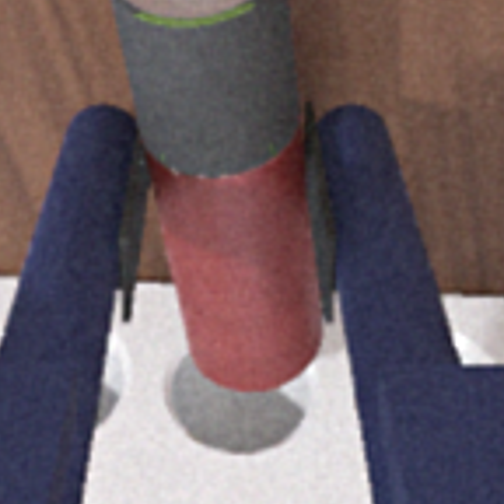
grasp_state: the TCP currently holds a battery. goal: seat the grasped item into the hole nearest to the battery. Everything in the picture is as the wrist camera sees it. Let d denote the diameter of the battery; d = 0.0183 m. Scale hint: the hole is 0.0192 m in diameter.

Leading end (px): (255, 335)
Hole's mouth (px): (241, 385)
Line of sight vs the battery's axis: 35 degrees
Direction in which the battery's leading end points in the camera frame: [0.11, 0.72, 0.68]
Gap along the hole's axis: 8.0 mm
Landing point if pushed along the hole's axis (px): (254, 370)
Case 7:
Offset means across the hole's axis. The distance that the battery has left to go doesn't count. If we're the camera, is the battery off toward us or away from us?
away from us
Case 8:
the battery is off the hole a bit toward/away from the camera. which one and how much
away, 2.5 mm
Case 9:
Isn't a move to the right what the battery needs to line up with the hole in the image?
No
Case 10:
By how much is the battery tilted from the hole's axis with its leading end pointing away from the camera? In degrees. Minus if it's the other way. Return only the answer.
1
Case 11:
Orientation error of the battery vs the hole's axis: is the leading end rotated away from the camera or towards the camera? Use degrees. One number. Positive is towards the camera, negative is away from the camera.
-1
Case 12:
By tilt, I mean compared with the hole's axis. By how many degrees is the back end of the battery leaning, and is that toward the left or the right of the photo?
6°, toward the left.
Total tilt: 6 degrees
